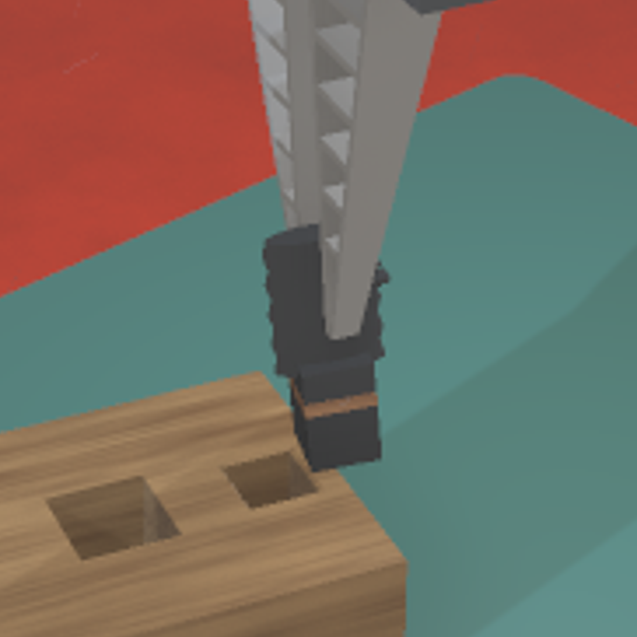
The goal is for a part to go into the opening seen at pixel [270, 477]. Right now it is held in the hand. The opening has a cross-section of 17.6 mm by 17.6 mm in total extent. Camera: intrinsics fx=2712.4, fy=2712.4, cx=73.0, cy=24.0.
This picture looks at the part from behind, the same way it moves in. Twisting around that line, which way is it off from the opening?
Clockwise.

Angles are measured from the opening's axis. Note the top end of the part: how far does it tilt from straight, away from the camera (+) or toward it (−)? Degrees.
3°

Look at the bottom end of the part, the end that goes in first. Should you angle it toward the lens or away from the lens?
away

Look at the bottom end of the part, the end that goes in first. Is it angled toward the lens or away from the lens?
toward

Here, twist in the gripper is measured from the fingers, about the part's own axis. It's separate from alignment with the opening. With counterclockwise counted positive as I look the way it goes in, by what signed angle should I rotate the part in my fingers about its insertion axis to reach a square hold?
11°

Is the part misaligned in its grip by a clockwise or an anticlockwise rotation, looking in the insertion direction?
Clockwise

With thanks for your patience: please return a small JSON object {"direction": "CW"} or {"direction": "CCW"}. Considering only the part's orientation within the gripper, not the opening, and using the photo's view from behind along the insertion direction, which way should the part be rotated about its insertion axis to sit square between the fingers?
{"direction": "CCW"}

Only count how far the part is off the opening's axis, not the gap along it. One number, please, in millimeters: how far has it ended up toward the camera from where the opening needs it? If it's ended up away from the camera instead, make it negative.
-10.3 mm

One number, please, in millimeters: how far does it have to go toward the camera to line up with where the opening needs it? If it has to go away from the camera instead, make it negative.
+10.3 mm

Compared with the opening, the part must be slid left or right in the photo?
Left

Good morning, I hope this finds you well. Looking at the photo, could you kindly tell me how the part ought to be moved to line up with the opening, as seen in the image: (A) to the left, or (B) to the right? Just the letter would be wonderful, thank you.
A

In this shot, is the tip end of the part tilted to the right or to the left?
It's tilted to the right.

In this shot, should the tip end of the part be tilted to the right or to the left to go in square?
It should be tilted to the left.
